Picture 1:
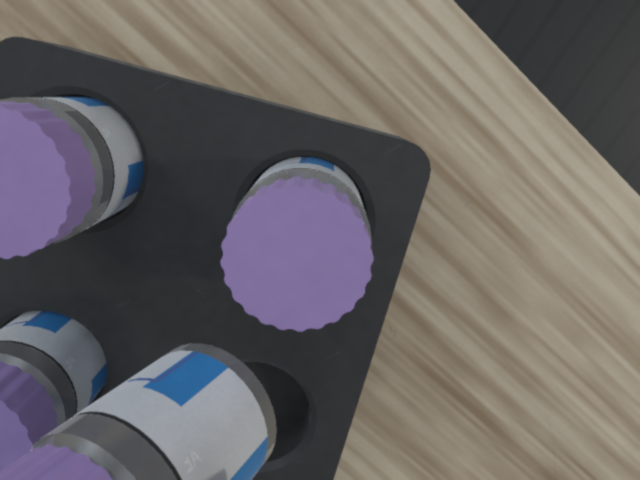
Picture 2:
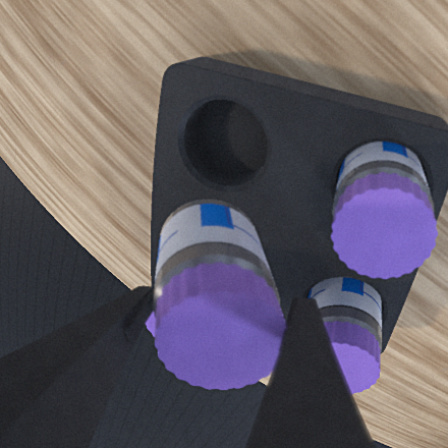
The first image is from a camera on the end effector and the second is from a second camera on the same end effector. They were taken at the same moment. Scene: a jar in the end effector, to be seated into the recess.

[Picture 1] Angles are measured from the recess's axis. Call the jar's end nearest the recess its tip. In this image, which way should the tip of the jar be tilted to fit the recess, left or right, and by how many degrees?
Left, 22 degrees
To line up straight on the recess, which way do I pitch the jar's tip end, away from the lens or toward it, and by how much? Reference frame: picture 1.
Away from the lens, 8°
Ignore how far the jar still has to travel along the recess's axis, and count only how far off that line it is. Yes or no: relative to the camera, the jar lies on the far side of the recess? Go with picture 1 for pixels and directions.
No
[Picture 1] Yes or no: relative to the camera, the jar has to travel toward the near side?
No
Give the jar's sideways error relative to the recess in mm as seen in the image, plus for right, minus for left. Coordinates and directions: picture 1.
-10 mm
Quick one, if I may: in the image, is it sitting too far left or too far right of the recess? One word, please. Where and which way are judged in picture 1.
left
